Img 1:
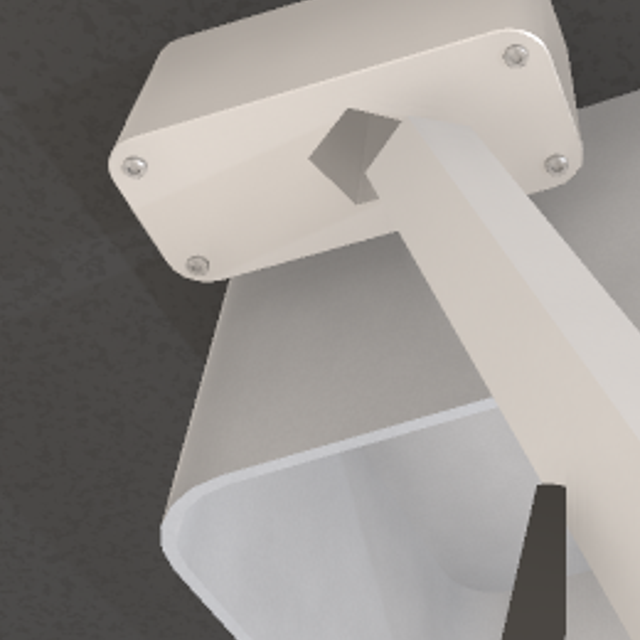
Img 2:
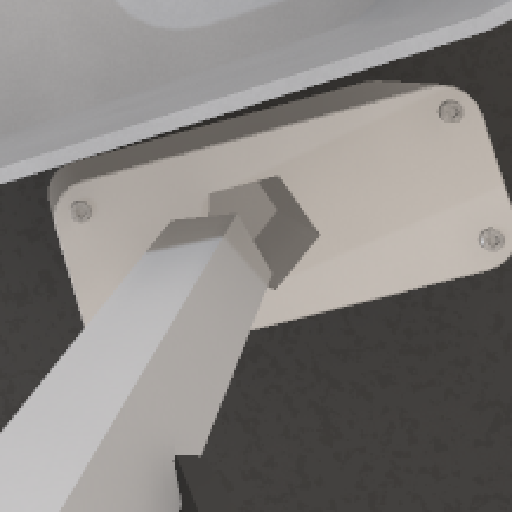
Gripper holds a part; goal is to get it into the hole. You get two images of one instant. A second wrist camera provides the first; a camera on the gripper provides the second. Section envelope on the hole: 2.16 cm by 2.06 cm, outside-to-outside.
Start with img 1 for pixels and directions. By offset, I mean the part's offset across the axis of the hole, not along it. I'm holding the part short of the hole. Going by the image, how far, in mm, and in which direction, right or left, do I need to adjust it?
9 mm, left
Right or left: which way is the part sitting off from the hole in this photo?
right
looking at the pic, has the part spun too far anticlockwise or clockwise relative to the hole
clockwise
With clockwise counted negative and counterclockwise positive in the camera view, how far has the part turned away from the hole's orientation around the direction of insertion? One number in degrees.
-4°
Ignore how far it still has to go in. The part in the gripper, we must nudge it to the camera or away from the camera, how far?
Away from the camera, 5 mm.
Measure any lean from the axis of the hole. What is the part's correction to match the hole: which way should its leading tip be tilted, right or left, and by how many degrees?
Right, 19 degrees
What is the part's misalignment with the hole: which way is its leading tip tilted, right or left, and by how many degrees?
Left, 19 degrees
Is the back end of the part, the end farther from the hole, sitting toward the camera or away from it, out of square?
Toward the camera
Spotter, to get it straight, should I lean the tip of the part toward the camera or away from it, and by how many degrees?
Toward the camera, 11°
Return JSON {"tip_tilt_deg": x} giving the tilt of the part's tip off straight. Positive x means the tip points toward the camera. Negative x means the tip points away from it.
{"tip_tilt_deg": -11}
